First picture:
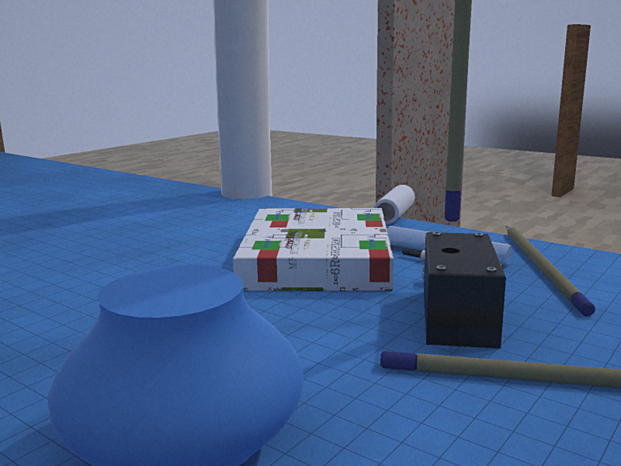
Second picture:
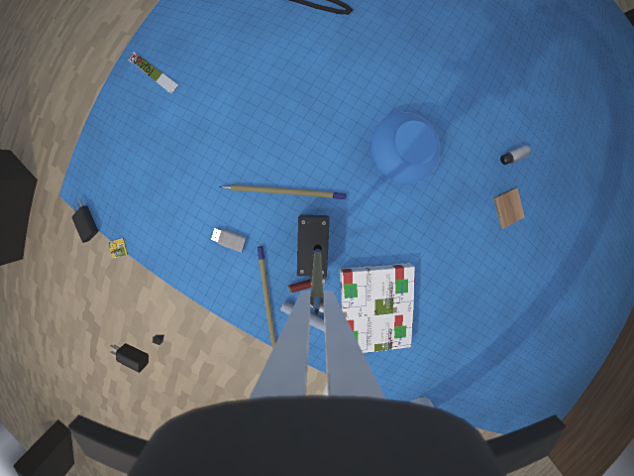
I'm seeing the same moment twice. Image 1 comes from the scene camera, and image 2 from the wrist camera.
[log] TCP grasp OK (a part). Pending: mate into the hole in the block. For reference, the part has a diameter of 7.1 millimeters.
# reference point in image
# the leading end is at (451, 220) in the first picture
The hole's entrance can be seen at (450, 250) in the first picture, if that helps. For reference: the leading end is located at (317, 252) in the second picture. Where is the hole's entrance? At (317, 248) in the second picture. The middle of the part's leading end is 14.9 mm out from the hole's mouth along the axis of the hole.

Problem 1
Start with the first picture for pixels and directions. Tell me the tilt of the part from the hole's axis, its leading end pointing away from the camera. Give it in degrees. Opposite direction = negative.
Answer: 0
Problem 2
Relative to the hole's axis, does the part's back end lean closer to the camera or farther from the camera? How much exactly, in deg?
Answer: 0°
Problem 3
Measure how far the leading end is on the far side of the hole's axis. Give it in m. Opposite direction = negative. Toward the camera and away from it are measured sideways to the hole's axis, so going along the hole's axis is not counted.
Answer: 0.001
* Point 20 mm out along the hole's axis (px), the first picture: (452, 210)
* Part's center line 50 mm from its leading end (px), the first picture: (457, 113)
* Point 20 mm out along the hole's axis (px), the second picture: (317, 252)
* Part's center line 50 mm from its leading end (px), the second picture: (317, 264)
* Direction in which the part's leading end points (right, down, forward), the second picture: [0.01, -0.15, 0.99]
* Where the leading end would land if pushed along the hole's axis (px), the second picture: (317, 249)
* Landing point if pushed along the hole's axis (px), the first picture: (450, 250)
